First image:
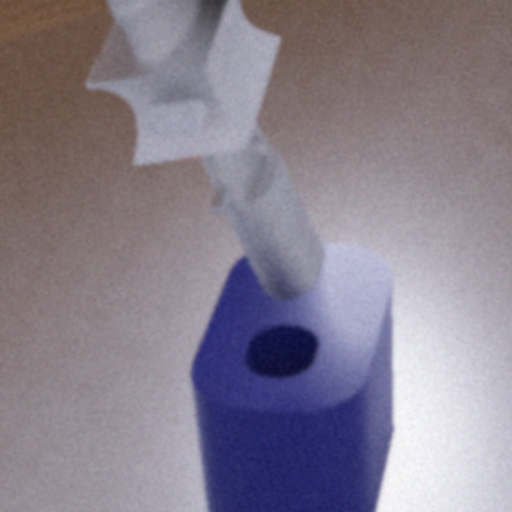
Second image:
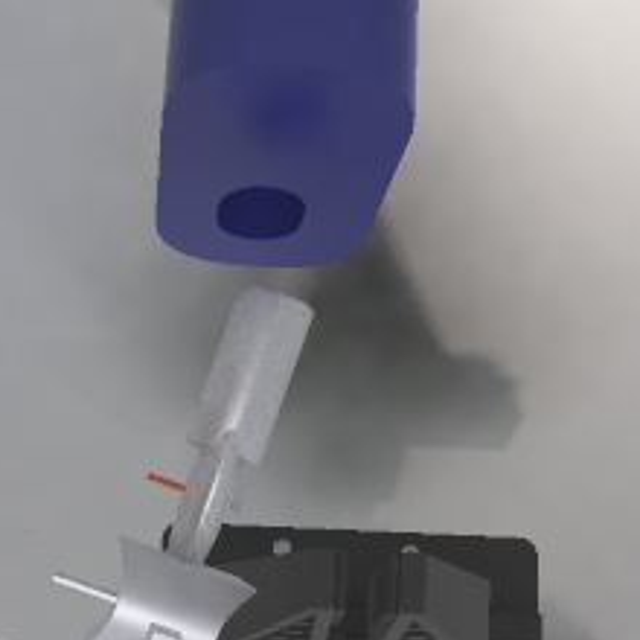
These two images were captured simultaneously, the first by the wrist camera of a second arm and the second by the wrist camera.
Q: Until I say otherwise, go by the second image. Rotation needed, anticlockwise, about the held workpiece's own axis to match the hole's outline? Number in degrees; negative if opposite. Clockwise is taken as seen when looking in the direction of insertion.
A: 3
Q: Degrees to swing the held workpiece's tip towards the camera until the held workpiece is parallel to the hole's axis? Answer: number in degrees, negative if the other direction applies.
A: -12
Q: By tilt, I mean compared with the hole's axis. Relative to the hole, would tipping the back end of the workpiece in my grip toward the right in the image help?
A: Yes
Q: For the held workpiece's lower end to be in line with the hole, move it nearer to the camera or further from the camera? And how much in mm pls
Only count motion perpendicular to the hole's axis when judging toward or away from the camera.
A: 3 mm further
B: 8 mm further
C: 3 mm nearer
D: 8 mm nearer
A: A
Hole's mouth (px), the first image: [282, 350]
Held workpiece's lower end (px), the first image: [295, 270]
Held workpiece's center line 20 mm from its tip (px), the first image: [243, 168]
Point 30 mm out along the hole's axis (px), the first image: [269, 171]
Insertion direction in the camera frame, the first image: [0.01, 0.78, 0.63]
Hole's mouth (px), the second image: [260, 214]
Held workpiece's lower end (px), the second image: [275, 301]
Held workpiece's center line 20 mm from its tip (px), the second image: [218, 463]
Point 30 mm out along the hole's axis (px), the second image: [246, 451]
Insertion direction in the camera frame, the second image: [0.08, -0.97, 0.24]
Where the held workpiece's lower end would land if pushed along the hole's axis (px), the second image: [281, 205]
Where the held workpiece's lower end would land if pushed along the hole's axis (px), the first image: [300, 341]
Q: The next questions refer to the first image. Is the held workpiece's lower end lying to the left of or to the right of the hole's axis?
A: Right
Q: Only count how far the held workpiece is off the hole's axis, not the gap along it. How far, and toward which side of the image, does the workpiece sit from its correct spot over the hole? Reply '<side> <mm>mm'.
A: right 3mm
